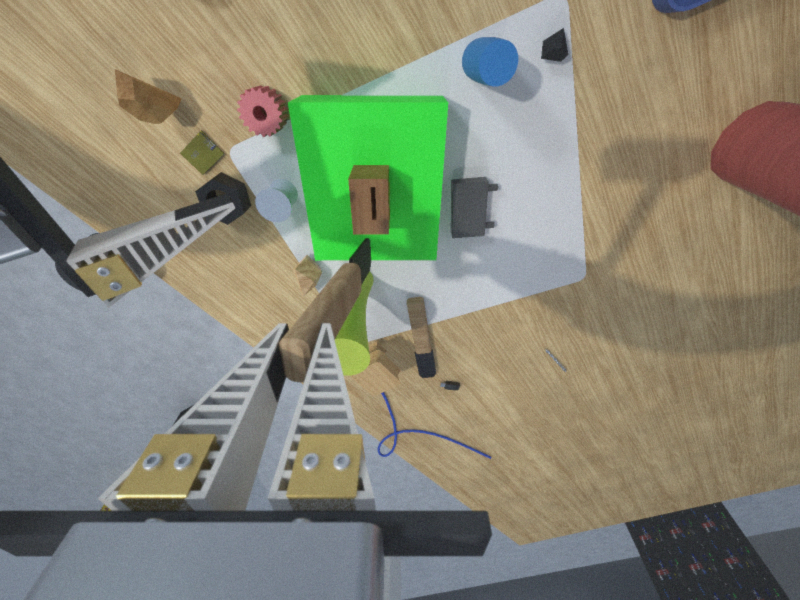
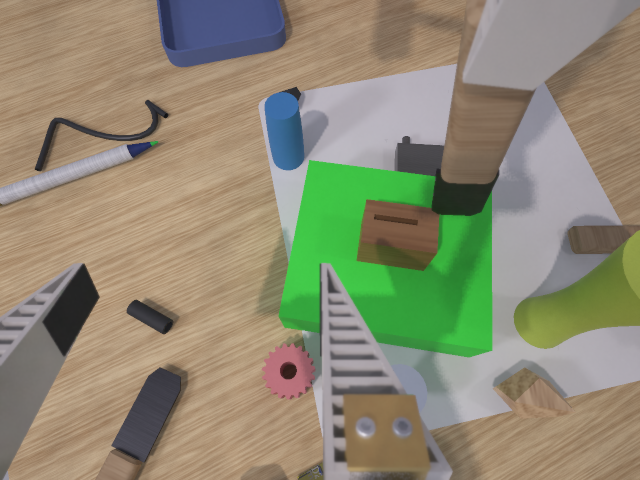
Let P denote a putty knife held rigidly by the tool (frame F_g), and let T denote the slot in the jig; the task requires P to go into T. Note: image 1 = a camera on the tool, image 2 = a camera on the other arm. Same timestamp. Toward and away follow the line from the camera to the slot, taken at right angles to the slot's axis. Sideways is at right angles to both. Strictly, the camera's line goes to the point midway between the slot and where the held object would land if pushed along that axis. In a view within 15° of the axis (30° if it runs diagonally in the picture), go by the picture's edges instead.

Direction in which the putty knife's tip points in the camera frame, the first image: [0.13, -0.44, 0.89]
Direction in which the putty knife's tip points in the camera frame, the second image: [0.22, 0.28, 0.93]
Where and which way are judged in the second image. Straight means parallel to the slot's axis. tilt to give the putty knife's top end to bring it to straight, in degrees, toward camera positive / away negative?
-11°
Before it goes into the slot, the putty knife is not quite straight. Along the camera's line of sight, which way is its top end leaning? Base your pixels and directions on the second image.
Toward the camera
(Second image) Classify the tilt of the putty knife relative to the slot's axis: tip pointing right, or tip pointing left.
Right
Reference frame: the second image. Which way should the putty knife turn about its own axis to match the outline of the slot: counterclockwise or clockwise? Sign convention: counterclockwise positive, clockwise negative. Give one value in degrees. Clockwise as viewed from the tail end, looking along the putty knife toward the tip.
-1
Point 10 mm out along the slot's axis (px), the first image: (372, 209)
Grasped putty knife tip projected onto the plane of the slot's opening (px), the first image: (372, 237)
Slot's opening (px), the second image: (395, 219)
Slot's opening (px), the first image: (373, 204)
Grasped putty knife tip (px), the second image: (454, 214)
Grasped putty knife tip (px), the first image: (370, 251)
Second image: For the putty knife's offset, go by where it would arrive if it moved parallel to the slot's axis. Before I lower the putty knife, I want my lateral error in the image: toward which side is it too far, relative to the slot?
The right.
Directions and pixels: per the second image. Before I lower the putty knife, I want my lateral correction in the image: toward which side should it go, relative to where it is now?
The left.
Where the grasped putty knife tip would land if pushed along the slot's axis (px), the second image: (443, 230)
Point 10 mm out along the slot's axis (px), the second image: (398, 212)
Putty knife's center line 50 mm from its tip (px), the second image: (466, 175)
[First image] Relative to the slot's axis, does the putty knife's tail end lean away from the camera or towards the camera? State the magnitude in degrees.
Towards, 9°
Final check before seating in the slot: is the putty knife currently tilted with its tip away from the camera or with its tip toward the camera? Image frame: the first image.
It is tilted with its tip 9° away from the camera.
